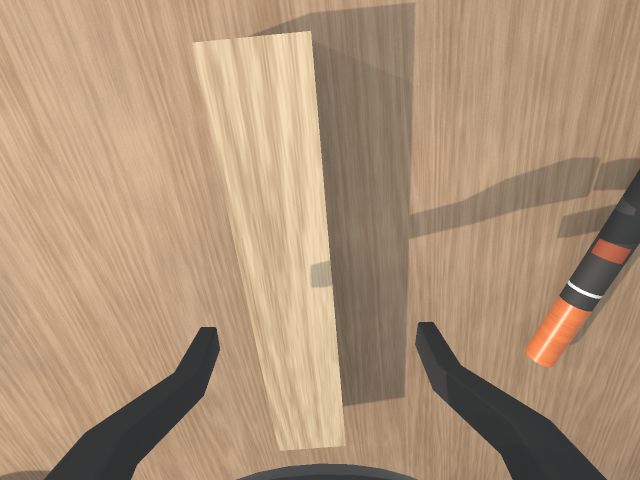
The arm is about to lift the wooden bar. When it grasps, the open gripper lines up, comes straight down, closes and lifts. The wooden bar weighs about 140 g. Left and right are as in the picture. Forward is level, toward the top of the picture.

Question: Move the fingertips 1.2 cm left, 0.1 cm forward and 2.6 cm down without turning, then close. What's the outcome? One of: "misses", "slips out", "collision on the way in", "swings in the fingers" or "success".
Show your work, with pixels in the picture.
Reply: Open fingertips: [205, 298] and [374, 295]
Their height above the table: 2.9 cm
Way in: clear.
Between the pads: nothing. They close 0.2 cm short of it.
Answer: misses
